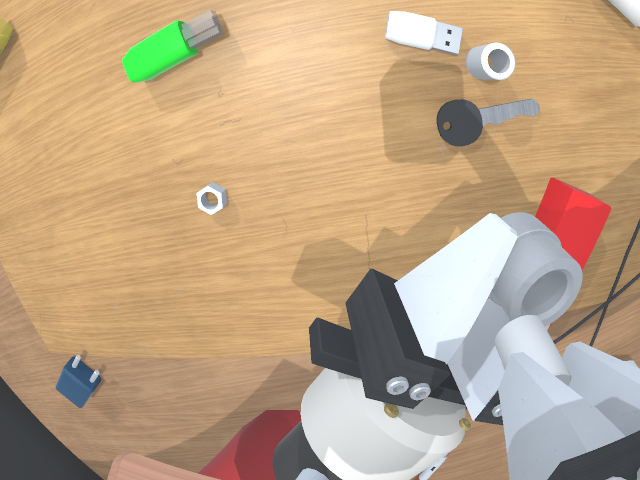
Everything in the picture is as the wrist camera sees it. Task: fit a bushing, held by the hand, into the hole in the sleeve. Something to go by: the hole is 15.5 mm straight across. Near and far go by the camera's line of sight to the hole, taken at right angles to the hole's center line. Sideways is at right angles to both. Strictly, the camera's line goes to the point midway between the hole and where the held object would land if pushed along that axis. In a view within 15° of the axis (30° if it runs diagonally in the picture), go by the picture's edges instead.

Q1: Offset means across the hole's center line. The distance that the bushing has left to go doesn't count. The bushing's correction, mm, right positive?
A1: 12.9 mm
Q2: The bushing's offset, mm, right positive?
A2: -12.9 mm
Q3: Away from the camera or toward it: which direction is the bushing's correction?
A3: Toward the camera.
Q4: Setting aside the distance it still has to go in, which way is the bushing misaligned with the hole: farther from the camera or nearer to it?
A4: Farther
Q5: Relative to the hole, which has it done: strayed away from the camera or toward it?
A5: away
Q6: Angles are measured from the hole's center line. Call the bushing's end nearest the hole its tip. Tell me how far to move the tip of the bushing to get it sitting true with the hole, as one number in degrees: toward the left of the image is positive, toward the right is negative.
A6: 4.9°
